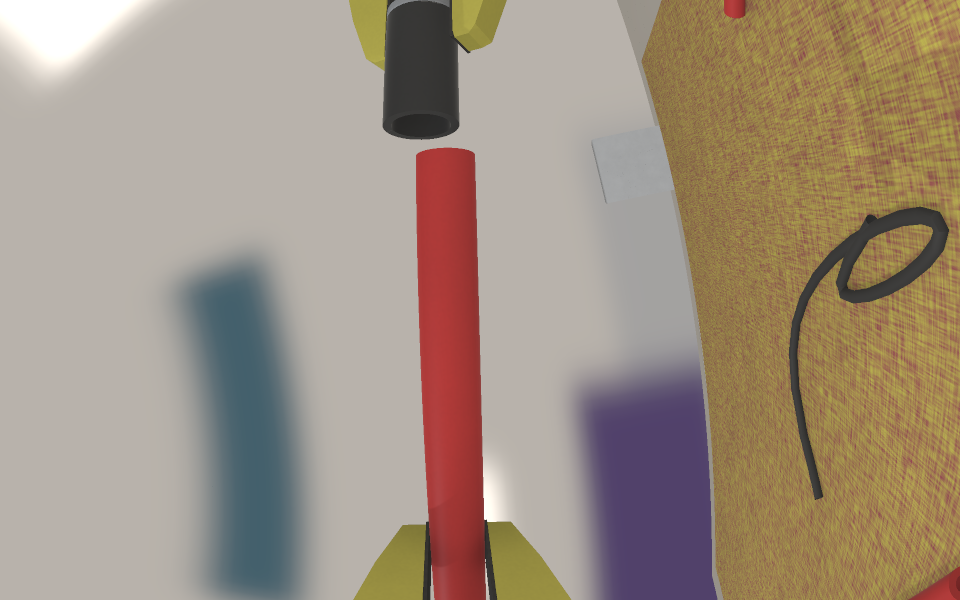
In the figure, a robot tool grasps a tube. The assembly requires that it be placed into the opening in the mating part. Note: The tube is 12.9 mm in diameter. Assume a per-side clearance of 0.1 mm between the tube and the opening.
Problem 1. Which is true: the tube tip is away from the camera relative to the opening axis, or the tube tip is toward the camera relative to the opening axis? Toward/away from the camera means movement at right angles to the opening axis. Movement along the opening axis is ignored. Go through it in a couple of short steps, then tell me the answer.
Tip at [445, 155], opening at [421, 126]
Gap along the axis ≈ 6.7 mm
Pushed straight in, it lands at [445, 127]
Its miss has a component of 2.0 px away from the camera
Scale that way ≈ 1.73 px/mm
Offset = 2.0 / 1.73 = 1.2 mm
Answer: away

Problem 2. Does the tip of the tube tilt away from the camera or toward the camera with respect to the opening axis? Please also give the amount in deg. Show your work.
If it were straight, the tube would be seen about 71° from end-on
It's seen about 75° from end-on
Its back end leans 75 - 71 = 4° away from the camera, so its tip points toward the camera
Answer: toward, 4°

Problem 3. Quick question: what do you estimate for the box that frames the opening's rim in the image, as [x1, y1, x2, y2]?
[390, 113, 450, 136]

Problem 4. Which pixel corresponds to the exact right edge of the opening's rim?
[451, 125]

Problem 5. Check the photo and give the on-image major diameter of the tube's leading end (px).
59 px

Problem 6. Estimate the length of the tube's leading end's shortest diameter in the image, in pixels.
15 px

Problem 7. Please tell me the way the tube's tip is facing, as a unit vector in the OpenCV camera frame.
[-0.03, -1.00, -0.04]

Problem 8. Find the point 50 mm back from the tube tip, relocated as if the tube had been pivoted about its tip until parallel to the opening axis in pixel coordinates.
[450, 388]
